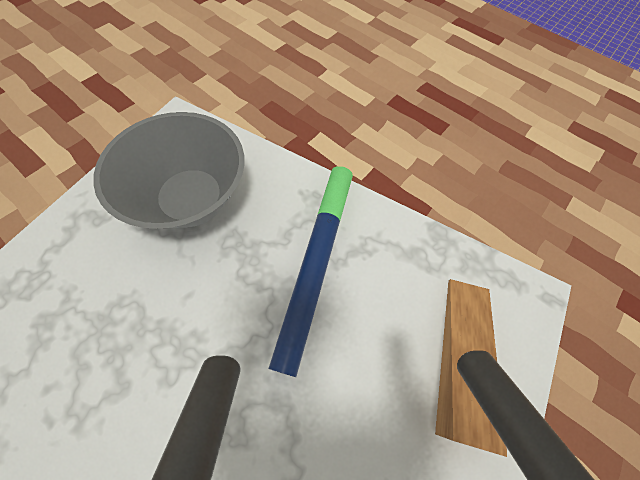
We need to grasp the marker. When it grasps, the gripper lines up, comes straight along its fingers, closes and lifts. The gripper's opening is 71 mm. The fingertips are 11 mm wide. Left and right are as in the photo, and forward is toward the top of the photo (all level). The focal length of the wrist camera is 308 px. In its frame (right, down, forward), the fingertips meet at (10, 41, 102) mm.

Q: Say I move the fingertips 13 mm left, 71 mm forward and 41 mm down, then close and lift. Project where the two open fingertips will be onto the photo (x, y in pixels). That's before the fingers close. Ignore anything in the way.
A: (245, 228) and (374, 228)

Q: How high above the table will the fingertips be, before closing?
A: 40 mm

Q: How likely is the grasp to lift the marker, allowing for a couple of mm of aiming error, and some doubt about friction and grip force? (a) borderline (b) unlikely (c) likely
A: b
